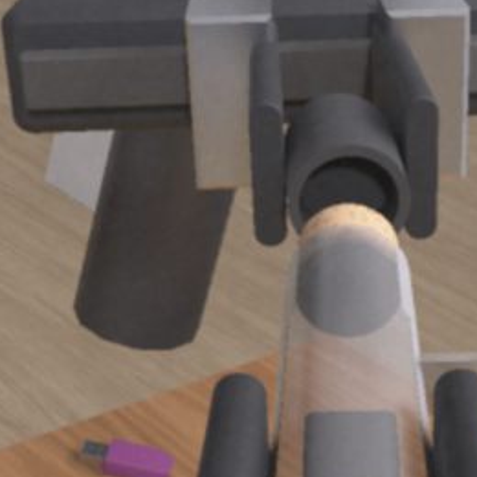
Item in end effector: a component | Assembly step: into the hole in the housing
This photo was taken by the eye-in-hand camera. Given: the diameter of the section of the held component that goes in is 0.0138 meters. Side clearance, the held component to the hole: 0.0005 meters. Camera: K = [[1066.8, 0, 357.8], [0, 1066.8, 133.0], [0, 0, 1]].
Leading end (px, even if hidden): x=347, y=247
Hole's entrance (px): x=349, y=202
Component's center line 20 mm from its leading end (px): x=349, y=324
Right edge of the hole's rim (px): x=398, y=193
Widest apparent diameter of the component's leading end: 95 px
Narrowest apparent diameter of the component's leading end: 84 px
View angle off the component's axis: 27.3°
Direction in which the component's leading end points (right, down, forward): [-0.02, -0.36, 0.93]
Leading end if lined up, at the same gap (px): x=355, y=236
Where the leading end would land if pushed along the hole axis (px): x=341, y=213
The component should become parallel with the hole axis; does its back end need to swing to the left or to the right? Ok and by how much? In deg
Right, 4.1°
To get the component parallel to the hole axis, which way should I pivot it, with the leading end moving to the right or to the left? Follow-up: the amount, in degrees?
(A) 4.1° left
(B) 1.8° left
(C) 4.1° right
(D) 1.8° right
A
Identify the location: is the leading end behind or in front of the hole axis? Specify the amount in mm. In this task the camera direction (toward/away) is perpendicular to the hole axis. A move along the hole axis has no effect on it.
Behind, 1.5 mm
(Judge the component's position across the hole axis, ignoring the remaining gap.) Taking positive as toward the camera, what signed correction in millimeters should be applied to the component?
+1.5 mm
